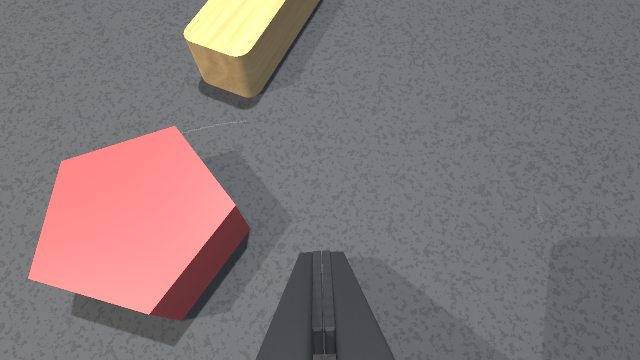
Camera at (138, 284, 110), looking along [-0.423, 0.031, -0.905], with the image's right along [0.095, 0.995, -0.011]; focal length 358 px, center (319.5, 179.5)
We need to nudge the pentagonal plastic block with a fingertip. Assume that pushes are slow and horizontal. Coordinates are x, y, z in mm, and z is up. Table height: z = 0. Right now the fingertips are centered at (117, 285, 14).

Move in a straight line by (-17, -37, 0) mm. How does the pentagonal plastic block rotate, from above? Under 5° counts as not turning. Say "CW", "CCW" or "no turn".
CCW
